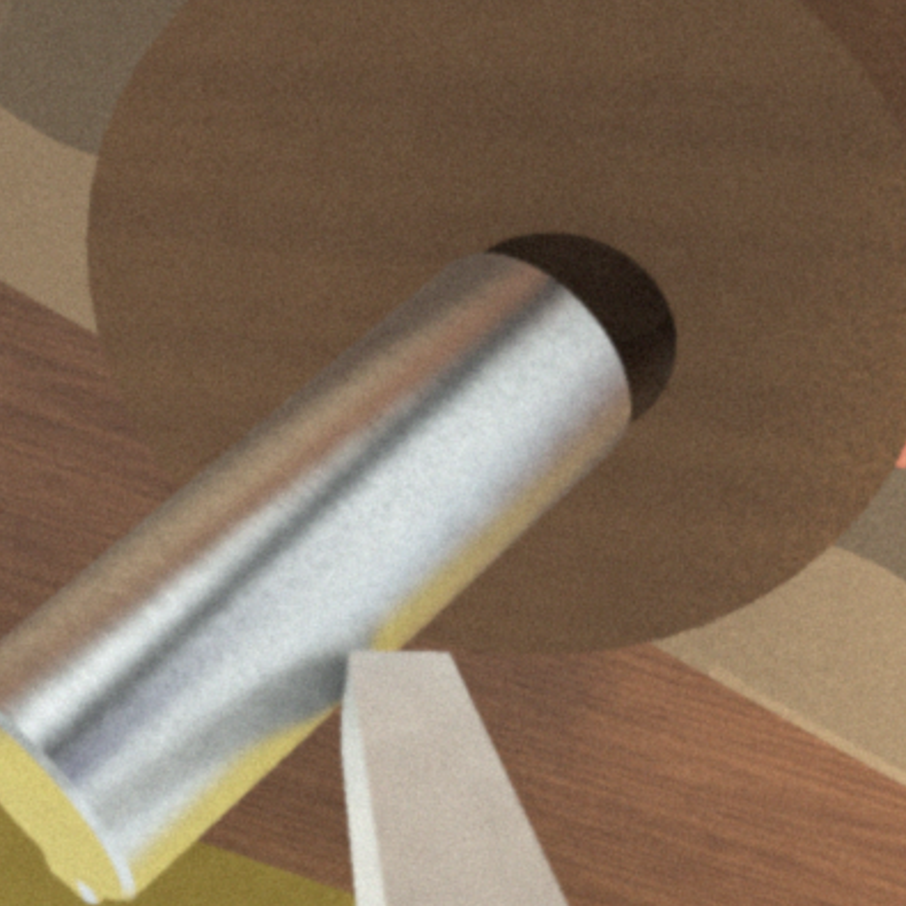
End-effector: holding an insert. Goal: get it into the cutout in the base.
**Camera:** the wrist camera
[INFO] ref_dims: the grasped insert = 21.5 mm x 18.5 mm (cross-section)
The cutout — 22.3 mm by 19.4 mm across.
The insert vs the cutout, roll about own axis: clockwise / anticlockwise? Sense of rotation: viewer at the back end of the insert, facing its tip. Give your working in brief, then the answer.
Across its tip, its midline runs from (446, 308) to (628, 403)
Matched to the cutout, that would run from (446, 313) to (628, 398)
So it's rolled about 3° clockwise
Answer: Clockwise

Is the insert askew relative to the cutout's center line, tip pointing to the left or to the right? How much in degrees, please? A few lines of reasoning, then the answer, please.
Tip at (533, 354)
50 mm back along its center line: (43, 787)
If it were straight, that would be at (362, 812)
The difference has a component of 334.3 px to the left
At about 16.66 px/mm, that's 334.3 / 16.66 = 20.1 mm
Its back end leans asin(20.1 / 50) = 24° that way, so its tip points to the right
Answer: 24° right

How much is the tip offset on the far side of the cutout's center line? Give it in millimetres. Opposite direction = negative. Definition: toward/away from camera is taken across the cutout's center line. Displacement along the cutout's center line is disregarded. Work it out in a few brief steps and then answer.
Tip at (533, 354), cutout at (554, 341)
Gap along the axis ≈ 11.4 mm
Pushed straight in, it lands at (560, 283)
Its miss has a component of 56.5 px nearer to the camera
Scale that way ≈ 11.04 px/mm
Offset = 56.5 / 11.04 = 5.1 mm
Answer: -5.1

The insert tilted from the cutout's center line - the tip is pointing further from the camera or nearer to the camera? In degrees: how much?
21° nearer
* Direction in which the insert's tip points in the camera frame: [0.71, -0.62, 0.33]
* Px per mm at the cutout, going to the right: 12.4
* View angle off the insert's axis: 56°
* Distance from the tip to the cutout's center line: 5.3 mm
